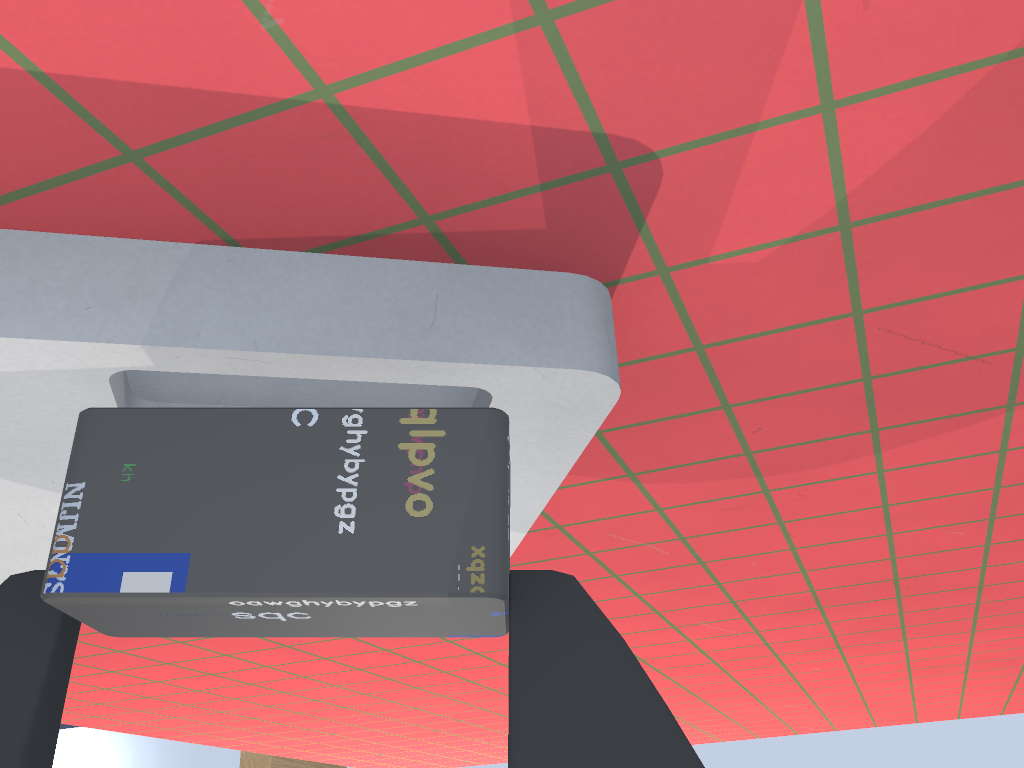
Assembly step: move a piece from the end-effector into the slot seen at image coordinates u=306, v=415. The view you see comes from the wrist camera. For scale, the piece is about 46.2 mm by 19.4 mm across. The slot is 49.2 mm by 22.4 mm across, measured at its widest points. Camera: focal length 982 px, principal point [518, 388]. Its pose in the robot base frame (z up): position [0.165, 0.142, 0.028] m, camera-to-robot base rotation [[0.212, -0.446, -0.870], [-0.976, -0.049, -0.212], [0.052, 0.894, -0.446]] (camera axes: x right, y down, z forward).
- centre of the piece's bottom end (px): [308, 441]
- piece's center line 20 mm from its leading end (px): [291, 615]
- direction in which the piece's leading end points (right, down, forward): [0.00, -0.90, 0.44]
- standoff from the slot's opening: 12.5 mm
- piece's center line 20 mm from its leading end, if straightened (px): [300, 615]
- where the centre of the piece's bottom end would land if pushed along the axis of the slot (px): [313, 345]

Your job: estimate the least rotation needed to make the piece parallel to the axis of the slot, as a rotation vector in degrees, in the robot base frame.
[3, 1, 0]

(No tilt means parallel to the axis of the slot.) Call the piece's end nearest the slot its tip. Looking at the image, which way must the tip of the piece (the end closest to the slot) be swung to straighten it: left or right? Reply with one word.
left

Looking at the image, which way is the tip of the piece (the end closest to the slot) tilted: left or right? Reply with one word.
right

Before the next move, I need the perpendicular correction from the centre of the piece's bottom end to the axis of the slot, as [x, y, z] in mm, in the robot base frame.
[-20.0, 0.3, 0.0]

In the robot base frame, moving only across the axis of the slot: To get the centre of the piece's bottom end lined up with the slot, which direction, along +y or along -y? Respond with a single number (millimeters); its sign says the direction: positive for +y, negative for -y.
0.3

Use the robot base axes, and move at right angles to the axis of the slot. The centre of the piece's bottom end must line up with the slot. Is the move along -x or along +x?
-x

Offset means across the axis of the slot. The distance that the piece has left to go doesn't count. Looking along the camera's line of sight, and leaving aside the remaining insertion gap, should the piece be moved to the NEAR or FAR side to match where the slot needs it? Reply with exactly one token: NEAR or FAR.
FAR

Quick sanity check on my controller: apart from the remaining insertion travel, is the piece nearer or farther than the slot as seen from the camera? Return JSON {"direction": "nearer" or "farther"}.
{"direction": "nearer"}

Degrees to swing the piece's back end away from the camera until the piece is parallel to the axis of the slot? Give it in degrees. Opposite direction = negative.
-1

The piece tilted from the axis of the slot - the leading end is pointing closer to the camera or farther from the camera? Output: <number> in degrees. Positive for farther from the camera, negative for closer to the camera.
-1

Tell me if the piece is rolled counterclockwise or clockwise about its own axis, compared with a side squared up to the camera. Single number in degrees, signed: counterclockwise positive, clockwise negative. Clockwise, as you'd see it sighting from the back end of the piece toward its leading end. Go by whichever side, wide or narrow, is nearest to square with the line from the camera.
13

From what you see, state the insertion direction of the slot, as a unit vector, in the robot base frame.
[0.00, 0.00, -1.00]

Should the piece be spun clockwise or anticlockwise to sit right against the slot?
clockwise

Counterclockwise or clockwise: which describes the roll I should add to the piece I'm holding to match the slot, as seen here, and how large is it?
Clockwise, 12°.
